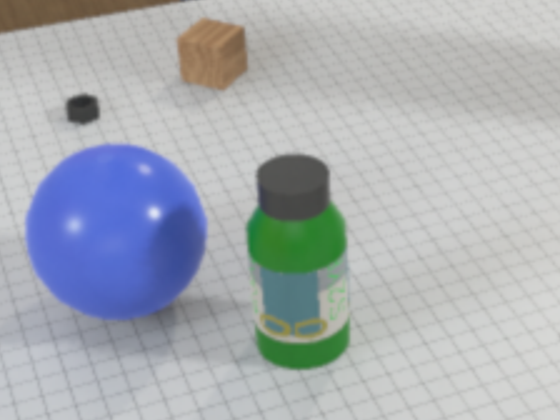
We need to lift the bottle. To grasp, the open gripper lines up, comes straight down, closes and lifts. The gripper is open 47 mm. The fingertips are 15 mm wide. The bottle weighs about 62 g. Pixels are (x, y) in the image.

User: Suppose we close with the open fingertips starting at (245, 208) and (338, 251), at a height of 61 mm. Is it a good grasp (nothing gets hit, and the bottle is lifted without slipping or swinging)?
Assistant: Yes
